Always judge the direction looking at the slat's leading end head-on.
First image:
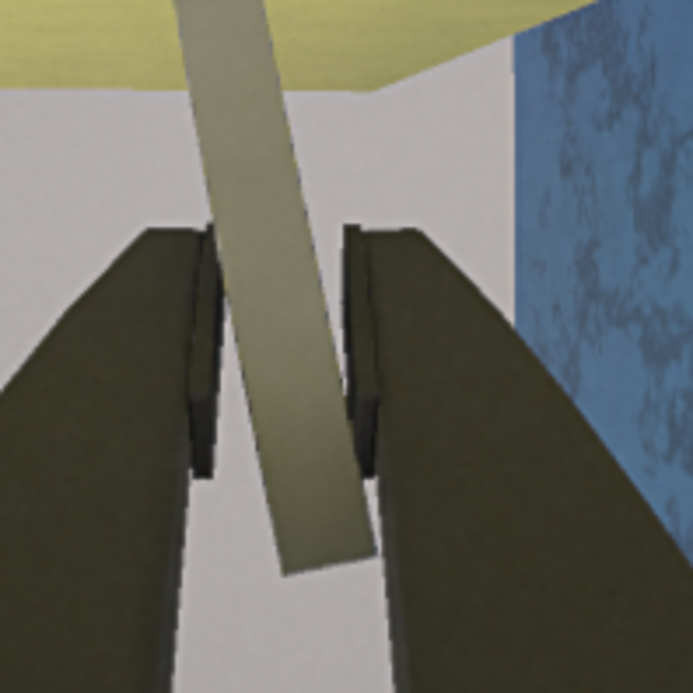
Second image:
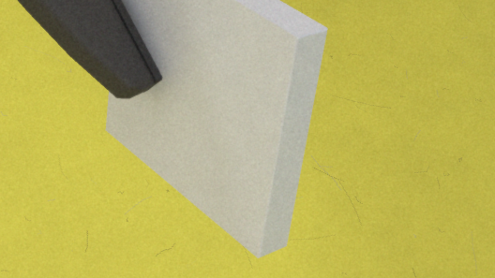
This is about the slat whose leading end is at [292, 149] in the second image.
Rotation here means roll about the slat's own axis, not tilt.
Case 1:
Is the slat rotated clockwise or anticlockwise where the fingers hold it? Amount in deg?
11° clockwise
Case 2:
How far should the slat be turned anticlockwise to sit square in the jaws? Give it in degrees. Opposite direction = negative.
11
